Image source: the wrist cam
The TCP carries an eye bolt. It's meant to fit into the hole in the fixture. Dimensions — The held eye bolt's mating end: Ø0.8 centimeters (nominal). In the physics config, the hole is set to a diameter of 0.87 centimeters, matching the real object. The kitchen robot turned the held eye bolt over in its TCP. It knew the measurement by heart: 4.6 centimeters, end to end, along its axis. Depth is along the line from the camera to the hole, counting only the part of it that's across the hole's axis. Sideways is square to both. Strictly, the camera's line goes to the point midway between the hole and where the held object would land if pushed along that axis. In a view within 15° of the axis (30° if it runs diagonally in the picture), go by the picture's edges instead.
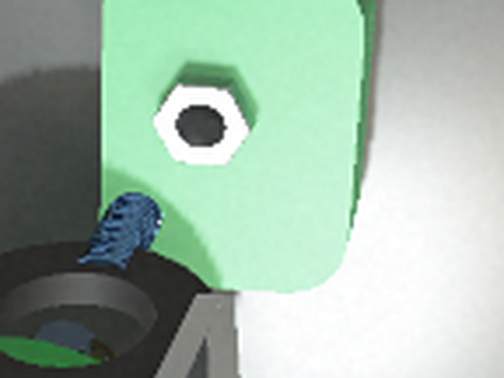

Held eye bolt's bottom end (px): (135, 214)
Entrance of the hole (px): (201, 126)
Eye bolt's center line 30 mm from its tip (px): (68, 340)
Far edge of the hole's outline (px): (189, 145)
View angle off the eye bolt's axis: 34°
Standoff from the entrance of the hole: 34 mm
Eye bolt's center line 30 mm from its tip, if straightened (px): (62, 334)
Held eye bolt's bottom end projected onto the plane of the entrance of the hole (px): (194, 117)
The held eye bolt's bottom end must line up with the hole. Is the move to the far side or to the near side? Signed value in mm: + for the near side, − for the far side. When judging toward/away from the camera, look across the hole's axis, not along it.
-1
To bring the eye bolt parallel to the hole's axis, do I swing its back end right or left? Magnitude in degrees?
Left, 2°
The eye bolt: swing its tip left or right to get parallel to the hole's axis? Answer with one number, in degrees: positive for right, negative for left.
2
